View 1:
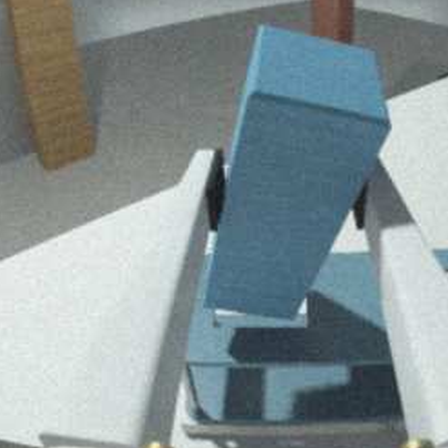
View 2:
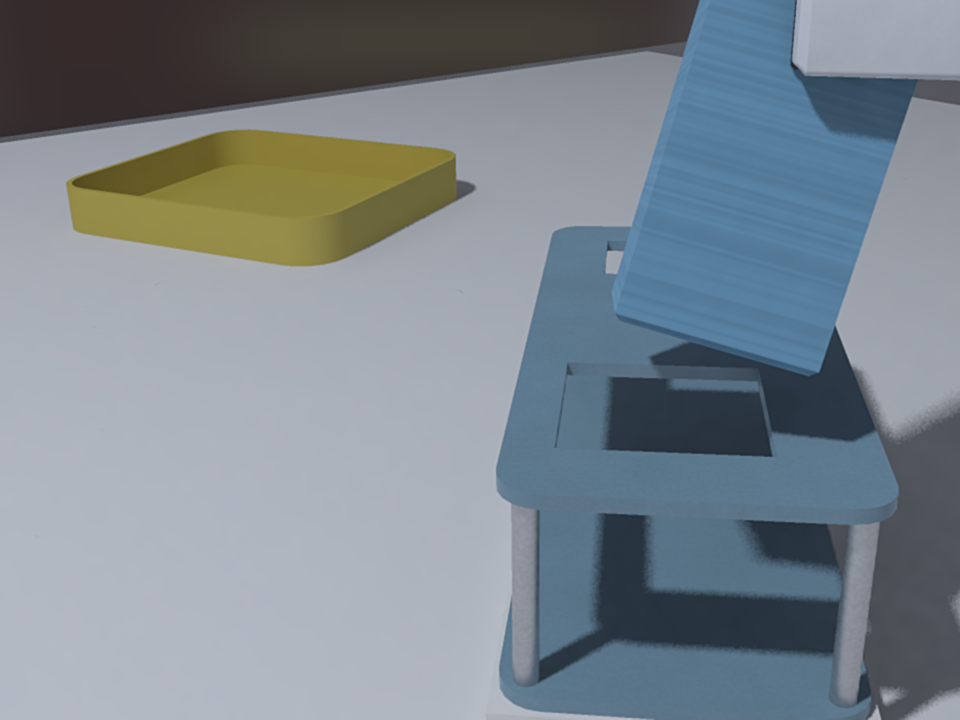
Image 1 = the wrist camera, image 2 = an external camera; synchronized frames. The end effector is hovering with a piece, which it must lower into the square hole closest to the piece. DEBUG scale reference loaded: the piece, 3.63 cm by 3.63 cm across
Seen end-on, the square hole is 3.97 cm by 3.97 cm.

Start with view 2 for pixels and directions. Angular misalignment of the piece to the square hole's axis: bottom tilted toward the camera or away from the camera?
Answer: toward

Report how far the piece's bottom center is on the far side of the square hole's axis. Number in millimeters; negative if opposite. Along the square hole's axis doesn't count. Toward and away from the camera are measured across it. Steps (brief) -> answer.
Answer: View 2: bottom at x=704, y=335, square hole at x=663, y=405
View 1: bottom at x=251, y=277, square hole at x=261, y=294
Let g be the gap along the axis, d the offset away from view 2's camera, and s the offset to the right in view 2
s ≈ 7.1 mm
In view 2 it looks 13.5 mm out along the axis: 0.91 g + 0.43 d - 0.01 s = 13.5
In view 1 it looks -3.7 mm across the axis (right is positive): 0.99 d - 0.13 s = -3.7
Solving: g = 16.2 mm, d = -2.8 mm
Final answer: -2.8

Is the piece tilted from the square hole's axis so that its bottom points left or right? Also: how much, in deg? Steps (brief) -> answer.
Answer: Bottom at x=704, y=335
30 mm back along its center line: x=754, y=179
If it were straight, that would be at x=713, y=178
The difference has a component of 42.1 px right
At about 5.67 px/mm, that's 42.1 / 5.67 = 7.4 mm
Its top leans asin(7.4 / 30) = 14° that way, so its bottom points left
Final answer: left, 14 deg

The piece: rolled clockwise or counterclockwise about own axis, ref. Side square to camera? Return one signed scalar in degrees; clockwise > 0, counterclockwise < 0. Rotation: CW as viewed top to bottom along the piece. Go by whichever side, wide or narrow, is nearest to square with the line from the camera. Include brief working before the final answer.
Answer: Across its bottom, its midline runs from x=617, y=309 to x=792, y=360
Square to the camera, that would run from x=617, y=308 to x=793, y=362
So it's rolled about 7° counterclockwise
Final answer: -7

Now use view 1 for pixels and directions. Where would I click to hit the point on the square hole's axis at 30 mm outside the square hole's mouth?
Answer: x=257, y=241

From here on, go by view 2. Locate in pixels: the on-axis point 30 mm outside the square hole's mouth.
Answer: x=669, y=259

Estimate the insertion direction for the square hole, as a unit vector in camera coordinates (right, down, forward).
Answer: [0.02, 0.92, 0.39]

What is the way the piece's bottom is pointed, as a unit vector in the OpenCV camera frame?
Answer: [-0.27, 0.95, 0.17]

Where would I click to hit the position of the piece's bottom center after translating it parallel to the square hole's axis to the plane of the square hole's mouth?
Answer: x=700, y=413

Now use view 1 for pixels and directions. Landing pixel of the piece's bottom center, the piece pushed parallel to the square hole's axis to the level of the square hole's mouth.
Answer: x=253, y=305

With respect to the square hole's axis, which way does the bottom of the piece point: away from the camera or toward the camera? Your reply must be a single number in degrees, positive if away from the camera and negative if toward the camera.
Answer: 17

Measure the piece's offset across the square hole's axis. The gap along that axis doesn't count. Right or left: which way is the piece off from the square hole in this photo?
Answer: It's off to the left.

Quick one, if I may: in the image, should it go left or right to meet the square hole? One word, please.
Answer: right
